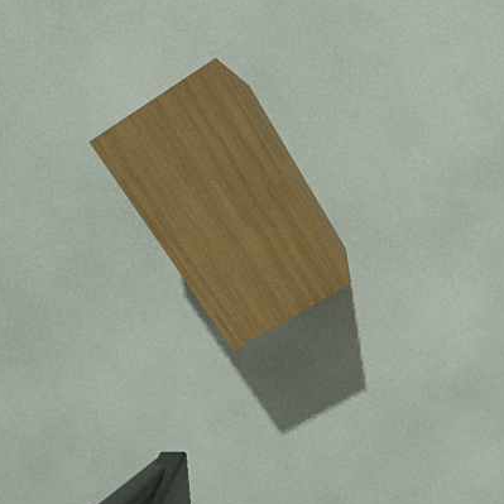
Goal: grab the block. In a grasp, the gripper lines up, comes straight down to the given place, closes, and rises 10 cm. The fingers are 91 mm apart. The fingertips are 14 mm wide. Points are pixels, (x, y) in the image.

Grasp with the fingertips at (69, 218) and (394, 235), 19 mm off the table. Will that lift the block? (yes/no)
yes
